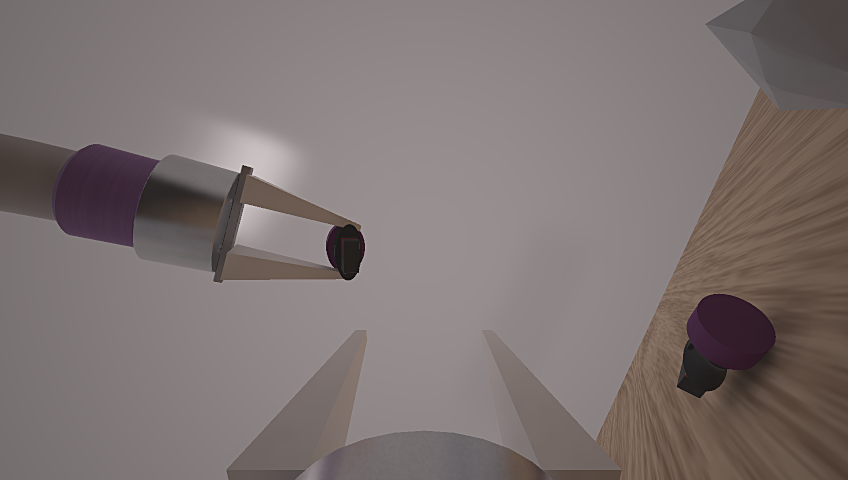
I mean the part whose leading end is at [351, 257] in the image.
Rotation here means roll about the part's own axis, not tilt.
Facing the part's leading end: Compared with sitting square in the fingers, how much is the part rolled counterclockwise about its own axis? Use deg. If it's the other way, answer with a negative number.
+14
